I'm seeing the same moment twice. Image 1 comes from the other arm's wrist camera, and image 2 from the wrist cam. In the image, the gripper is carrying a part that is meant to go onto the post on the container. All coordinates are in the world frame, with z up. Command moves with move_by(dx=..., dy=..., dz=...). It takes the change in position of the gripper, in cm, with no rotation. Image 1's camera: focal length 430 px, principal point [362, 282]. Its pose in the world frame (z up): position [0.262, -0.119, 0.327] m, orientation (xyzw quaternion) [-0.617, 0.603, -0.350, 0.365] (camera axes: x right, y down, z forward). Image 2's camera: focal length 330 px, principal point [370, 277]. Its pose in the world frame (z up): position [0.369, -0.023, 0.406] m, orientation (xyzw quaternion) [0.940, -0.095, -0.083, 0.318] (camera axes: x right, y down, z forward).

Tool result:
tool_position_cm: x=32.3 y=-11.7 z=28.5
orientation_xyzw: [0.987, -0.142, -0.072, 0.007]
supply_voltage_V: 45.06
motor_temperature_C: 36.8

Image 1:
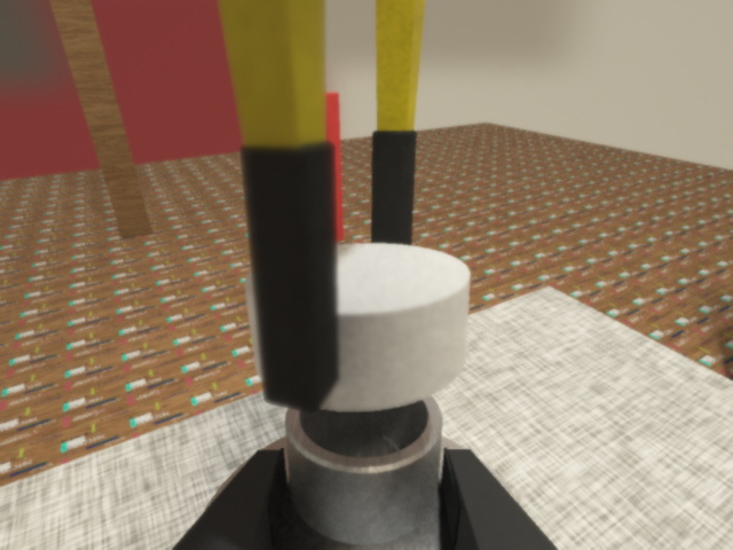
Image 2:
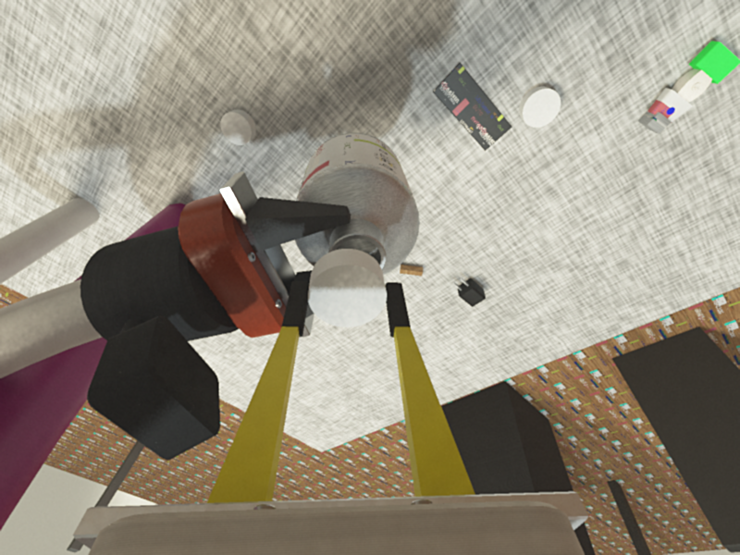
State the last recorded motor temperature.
36.8 C
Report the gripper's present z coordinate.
28.5 cm
